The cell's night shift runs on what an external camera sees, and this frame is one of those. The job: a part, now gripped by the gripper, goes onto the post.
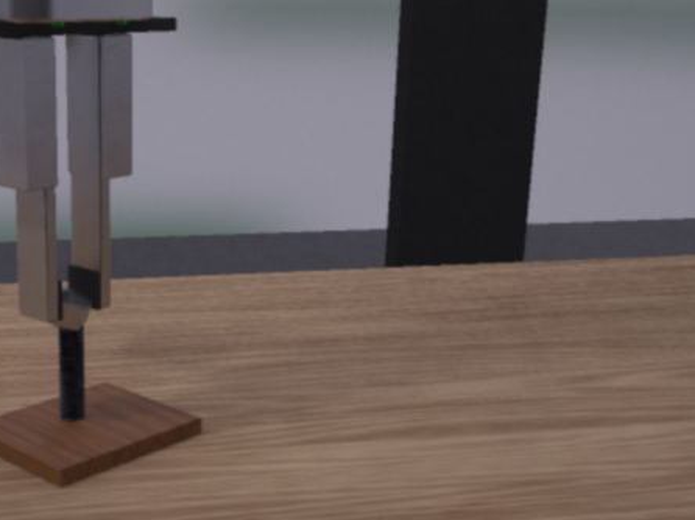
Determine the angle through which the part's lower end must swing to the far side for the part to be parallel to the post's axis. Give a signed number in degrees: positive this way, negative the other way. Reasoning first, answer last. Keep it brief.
If it were straight, the part would be seen about 73° from end-on
It's seen about 64° from end-on
Its rear end leans 73 - 64 = 9° to the near side, so its lower end points to the far side
=> -9
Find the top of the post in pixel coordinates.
[71, 326]
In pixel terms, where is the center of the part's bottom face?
[62, 318]
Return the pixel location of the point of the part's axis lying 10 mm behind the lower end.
[68, 298]
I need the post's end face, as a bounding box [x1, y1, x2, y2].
[57, 322, 84, 330]
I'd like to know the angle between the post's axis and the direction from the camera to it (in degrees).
73 degrees
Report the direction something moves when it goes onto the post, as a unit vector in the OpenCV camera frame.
[-0.01, 0.96, 0.27]
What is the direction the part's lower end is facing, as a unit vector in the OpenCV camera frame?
[-0.31, 0.87, 0.38]
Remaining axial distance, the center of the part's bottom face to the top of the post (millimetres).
3.4 mm
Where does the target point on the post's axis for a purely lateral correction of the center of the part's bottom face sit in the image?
[70, 318]
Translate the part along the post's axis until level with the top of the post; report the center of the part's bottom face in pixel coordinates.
[62, 325]
